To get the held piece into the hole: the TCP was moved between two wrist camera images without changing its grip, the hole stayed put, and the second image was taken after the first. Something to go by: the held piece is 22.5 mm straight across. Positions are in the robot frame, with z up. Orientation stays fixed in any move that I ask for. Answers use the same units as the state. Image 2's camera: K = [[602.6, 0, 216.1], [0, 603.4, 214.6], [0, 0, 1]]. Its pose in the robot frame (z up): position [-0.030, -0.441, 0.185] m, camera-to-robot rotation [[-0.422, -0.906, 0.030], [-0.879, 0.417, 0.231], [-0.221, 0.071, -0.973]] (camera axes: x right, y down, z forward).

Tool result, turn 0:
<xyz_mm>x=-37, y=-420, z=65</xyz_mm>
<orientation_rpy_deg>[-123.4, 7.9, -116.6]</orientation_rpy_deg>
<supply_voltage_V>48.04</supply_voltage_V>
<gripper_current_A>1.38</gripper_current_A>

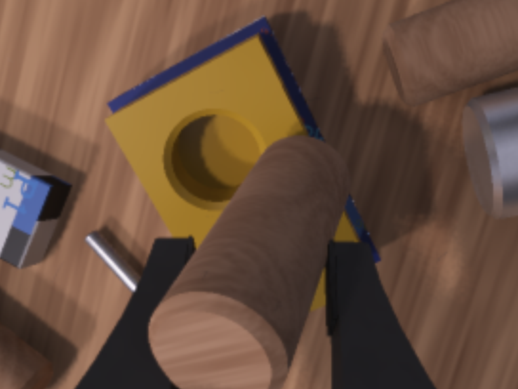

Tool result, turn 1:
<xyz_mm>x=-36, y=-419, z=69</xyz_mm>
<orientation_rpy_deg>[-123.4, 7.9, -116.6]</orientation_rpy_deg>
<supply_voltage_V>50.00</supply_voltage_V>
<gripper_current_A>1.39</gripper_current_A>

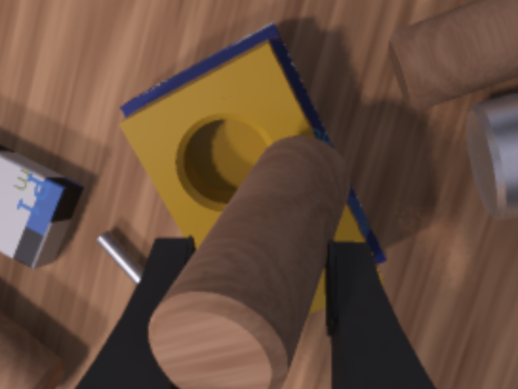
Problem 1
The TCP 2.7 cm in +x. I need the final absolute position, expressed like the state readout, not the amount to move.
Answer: x=-9, y=-419, z=69
